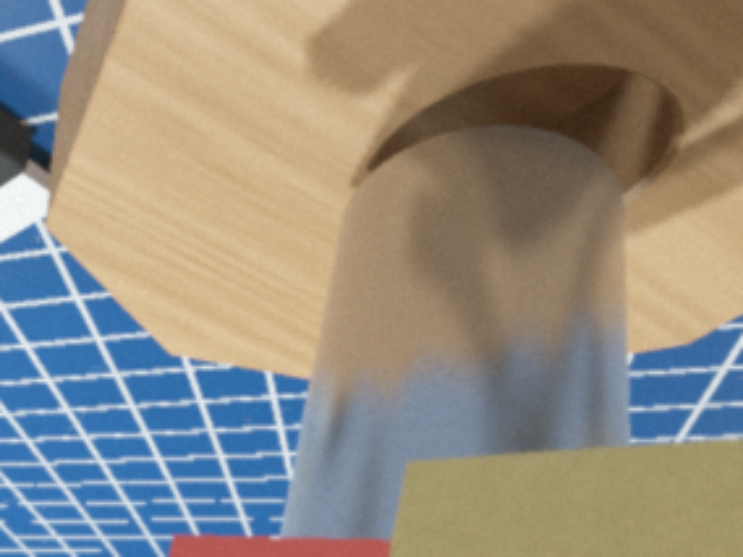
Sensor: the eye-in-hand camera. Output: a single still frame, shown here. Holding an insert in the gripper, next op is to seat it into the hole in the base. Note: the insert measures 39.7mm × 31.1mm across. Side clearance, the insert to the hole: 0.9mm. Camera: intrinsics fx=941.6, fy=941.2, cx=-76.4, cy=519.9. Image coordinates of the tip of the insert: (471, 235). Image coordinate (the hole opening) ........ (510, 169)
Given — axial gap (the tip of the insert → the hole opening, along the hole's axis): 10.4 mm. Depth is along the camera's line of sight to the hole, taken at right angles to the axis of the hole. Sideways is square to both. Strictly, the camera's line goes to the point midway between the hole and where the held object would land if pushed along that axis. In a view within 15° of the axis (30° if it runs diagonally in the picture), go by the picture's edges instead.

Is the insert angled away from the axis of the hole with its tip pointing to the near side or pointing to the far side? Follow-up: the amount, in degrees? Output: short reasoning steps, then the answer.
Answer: If it were straight, the insert would be seen about 56° from end-on
It's seen about 40° from end-on
Its tail end leans 56 - 40 = 16° to the near side, so its tip points to the far side
Answer: far side, 16°
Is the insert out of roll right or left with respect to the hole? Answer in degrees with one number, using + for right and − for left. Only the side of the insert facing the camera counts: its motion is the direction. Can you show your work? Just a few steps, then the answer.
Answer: Across its tip, its midline runs from (390, 286) to (567, 174)
Matched to the hole, that would run from (385, 282) to (573, 179)
So it's rolled about 5° left
Answer: -5
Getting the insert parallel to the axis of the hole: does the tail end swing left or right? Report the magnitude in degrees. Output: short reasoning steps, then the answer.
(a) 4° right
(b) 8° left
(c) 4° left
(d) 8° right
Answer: Tip at (471, 235)
30 mm back along its center line: (458, 373)
If it were straight, that would be at (479, 403)
The difference has a component of 18.0 px left
At about 7.82 px/mm, that's 18.0 / 7.82 = 2.3 mm
Its tail end leans asin(2.3 / 30) = 4° that way, so its tip points right
Answer: a
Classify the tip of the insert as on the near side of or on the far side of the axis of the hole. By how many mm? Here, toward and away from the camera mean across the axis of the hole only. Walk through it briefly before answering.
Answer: Tip at (471, 235), hole at (510, 169)
Gap along the axis ≈ 10.4 mm
Pushed straight in, it lands at (468, 182)
Its miss has a component of 3.6 px to the far side
Scale that way ≈ 3.87 px/mm
Offset = 3.6 / 3.87 = 0.9 mm
Answer: far side, 0.9 mm
